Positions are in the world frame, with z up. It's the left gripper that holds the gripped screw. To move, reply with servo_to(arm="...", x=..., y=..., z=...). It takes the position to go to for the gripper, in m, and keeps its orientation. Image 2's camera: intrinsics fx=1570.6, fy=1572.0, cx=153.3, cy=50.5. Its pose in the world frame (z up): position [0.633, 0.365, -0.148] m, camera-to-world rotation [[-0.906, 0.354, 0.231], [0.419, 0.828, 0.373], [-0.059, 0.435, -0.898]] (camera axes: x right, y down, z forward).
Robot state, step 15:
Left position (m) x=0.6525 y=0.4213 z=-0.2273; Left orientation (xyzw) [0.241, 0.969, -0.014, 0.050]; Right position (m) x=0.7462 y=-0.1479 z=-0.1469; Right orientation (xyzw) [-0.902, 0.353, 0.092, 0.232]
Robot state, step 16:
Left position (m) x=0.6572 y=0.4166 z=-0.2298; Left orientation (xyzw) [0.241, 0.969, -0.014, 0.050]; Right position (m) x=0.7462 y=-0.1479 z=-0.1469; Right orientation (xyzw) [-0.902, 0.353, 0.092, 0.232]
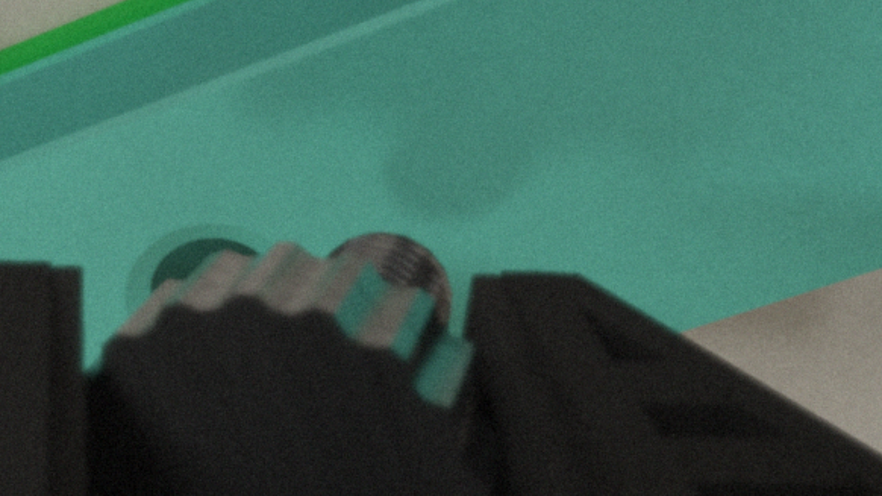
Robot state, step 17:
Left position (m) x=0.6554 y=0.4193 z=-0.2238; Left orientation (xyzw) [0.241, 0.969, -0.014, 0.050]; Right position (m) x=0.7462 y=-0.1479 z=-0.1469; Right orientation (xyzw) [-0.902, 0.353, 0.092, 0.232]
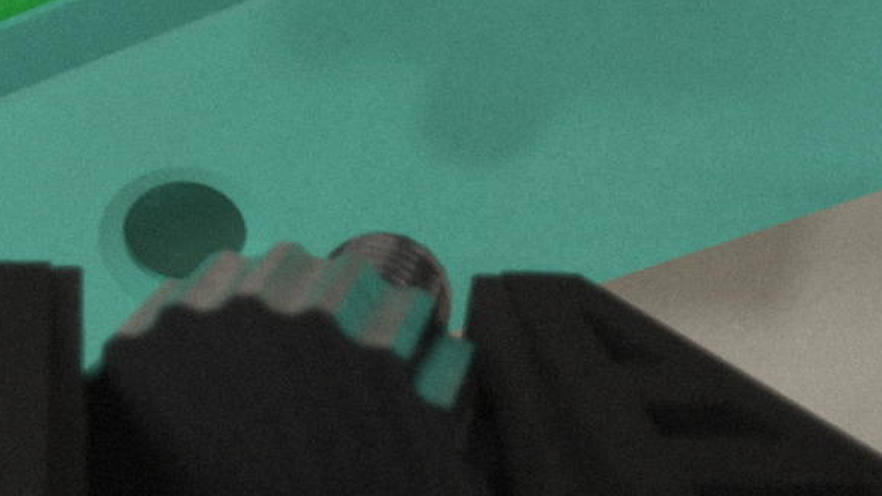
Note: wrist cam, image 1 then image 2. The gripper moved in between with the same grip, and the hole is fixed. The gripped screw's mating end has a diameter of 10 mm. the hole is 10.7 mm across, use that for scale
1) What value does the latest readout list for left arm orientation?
[0.241, 0.969, -0.014, 0.050]

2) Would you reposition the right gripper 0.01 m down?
servo_to(arm="right", x=0.7462, y=-0.1479, z=-0.1569)

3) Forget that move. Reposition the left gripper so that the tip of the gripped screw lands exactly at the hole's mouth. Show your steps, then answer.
Now at x=0.6554 y=0.4193 z=-0.2238
Move by x=0.0170 y=0.0005 z=-0.0179
x: 0.6554 + 0.0170 = 0.6724
y: 0.4193 + 0.0005 = 0.4198
z: -0.2238 - 0.0179 = -0.2417
Answer: servo_to(arm="left", x=0.6724, y=0.4198, z=-0.2417)
